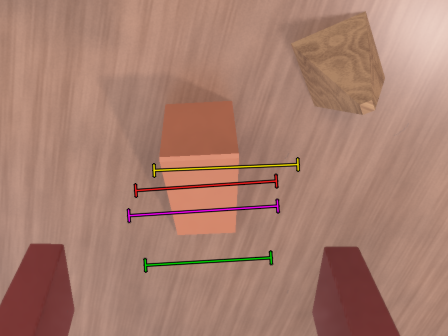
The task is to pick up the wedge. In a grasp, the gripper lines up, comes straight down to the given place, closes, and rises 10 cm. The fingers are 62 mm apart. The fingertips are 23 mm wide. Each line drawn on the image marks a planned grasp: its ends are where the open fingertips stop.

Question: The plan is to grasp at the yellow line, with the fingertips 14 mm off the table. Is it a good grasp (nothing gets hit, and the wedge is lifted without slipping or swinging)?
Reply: Yes
